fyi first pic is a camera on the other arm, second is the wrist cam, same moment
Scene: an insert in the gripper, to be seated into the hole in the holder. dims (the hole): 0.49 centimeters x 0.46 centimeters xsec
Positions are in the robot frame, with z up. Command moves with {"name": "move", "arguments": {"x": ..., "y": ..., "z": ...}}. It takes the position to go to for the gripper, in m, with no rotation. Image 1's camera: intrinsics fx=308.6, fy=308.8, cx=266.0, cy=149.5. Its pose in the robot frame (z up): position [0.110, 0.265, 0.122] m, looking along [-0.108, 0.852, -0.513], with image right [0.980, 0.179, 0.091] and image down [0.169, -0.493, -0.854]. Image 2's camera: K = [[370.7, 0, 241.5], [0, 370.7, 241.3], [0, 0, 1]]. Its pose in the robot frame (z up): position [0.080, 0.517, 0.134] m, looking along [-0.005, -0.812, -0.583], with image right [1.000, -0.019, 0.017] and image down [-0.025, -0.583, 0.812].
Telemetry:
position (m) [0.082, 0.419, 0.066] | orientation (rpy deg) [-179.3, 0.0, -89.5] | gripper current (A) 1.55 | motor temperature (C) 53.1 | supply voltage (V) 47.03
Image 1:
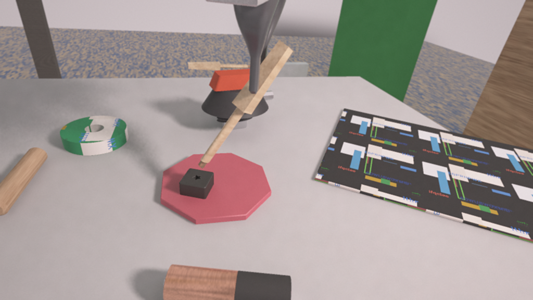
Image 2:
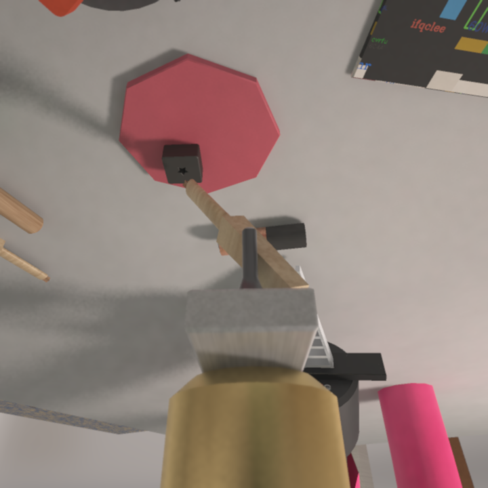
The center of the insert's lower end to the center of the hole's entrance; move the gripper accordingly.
{"name": "move", "arguments": {"x": 0.080, "y": 0.419, "z": 0.058}}
